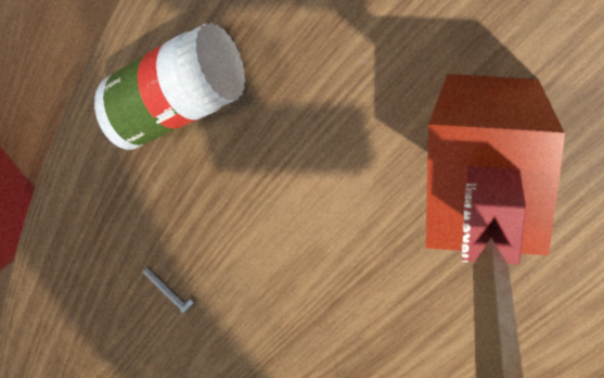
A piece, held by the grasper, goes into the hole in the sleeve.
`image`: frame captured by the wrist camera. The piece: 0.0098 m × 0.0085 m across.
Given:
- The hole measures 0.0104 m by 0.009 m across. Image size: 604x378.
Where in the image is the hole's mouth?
(493, 235)

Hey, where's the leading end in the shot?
(490, 255)

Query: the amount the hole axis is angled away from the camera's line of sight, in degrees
29°

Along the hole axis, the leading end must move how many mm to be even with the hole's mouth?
13.5 mm

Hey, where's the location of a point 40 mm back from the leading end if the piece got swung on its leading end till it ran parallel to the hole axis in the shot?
(491, 356)

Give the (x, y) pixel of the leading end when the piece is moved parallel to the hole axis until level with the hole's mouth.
(490, 231)

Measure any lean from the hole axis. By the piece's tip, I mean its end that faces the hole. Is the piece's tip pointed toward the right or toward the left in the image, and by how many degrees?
Toward the left, 2°

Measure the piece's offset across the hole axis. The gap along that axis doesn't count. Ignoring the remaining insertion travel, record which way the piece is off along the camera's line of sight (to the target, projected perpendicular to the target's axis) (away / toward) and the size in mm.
Toward, 1.4 mm

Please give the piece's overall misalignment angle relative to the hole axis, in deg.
2°
